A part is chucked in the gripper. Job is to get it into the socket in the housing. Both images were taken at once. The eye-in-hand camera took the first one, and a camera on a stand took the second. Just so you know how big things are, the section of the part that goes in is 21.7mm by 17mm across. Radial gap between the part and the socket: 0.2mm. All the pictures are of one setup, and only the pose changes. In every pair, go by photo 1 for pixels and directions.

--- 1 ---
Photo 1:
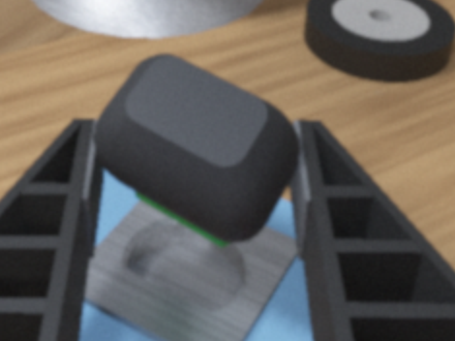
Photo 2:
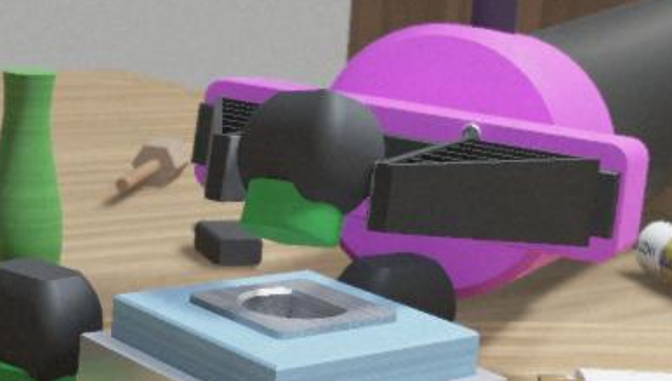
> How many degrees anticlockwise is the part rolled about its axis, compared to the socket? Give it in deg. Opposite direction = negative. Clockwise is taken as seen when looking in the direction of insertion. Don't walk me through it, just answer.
0

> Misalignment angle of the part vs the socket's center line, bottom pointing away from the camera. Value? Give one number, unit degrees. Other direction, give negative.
23

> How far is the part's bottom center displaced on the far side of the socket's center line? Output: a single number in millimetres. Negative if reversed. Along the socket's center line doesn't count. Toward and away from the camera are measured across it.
2
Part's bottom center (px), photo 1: [195, 195]
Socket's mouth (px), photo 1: [186, 262]
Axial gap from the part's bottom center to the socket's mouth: 14 mm

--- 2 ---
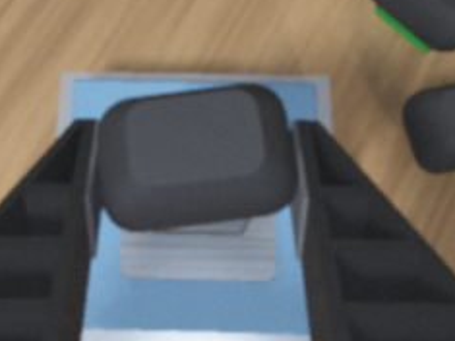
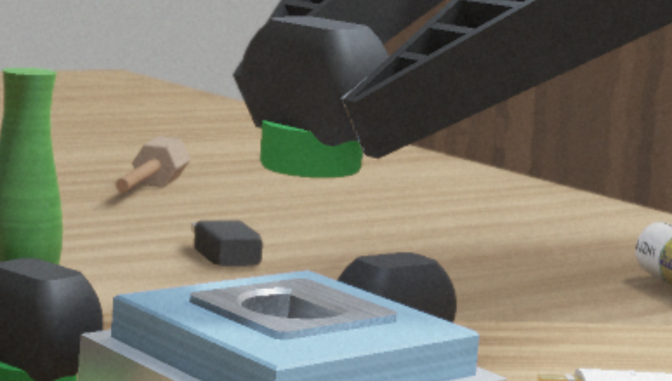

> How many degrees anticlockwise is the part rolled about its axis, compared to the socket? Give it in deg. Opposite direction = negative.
8

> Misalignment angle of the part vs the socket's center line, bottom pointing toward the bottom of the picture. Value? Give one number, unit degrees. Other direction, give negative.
2

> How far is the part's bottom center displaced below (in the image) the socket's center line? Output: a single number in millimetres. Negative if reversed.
2
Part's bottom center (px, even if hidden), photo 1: [198, 183]
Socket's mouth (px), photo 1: [198, 199]
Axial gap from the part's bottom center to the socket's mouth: 29 mm

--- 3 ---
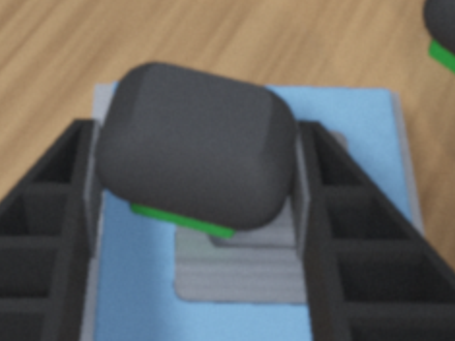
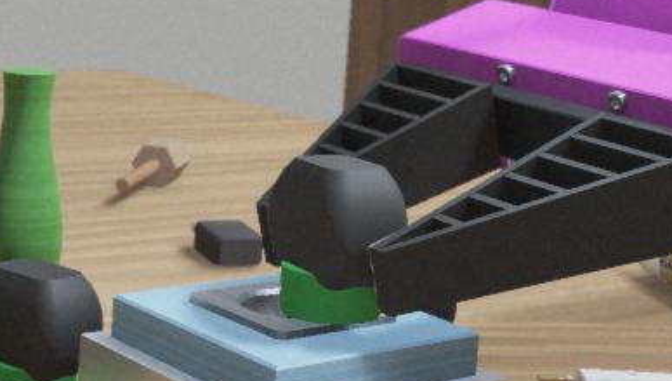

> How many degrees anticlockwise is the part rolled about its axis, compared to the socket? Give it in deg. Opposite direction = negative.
-13

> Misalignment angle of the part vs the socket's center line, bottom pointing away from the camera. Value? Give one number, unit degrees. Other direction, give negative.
0
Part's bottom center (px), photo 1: [188, 195]
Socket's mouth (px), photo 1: [266, 208]
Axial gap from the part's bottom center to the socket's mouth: 2 mm
